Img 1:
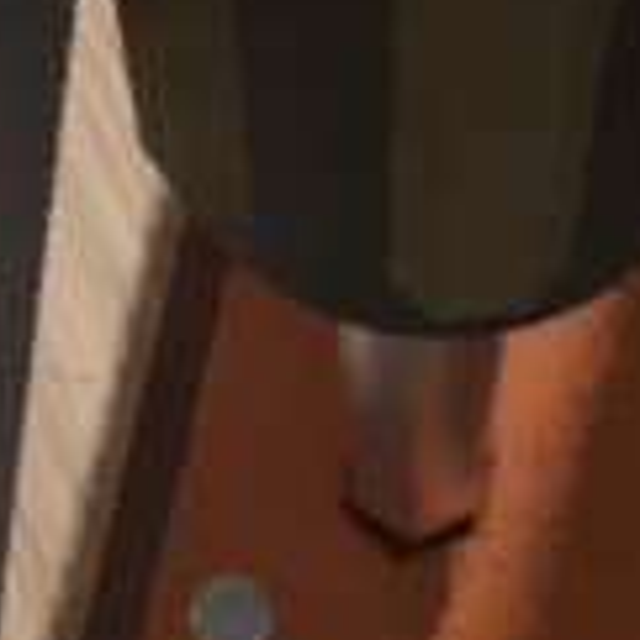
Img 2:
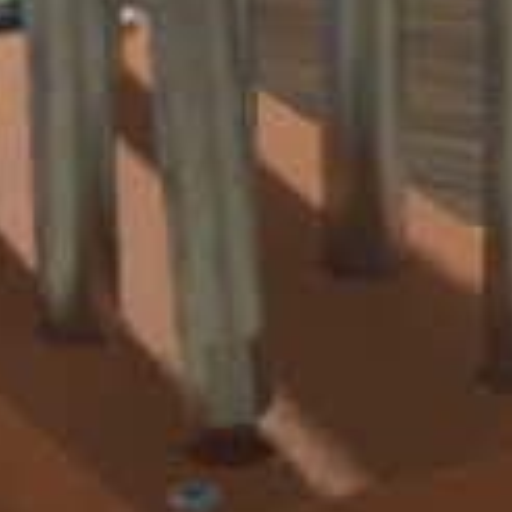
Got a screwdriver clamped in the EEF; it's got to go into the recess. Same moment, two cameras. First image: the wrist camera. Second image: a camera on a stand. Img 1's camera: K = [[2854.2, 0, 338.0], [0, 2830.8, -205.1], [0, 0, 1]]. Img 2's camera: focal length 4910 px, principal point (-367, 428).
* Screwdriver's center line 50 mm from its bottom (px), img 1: (430, 200)
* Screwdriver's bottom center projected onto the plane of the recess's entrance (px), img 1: (414, 483)
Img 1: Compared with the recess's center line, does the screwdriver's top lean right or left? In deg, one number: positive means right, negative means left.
-1
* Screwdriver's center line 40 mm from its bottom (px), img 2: (194, 48)
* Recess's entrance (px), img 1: (414, 483)
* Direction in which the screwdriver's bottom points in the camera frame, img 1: [0.01, 0.49, 0.87]
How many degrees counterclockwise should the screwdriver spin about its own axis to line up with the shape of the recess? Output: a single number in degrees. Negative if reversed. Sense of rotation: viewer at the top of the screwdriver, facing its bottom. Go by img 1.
-11
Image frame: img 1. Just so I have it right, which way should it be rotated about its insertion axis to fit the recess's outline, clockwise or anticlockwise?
Clockwise
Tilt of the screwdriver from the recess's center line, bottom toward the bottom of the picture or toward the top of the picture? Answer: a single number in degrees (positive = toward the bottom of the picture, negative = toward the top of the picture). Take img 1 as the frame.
+4
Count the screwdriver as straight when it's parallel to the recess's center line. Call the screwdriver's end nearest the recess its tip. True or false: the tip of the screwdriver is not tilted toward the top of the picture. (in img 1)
True
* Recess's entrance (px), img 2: (230, 445)
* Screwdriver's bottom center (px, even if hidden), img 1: (415, 472)
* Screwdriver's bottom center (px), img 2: (229, 415)
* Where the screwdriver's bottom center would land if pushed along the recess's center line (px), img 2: (230, 445)
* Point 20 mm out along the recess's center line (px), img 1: (423, 418)
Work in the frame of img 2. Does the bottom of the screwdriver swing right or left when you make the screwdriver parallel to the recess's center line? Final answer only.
Left
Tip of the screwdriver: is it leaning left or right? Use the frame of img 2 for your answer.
Right.
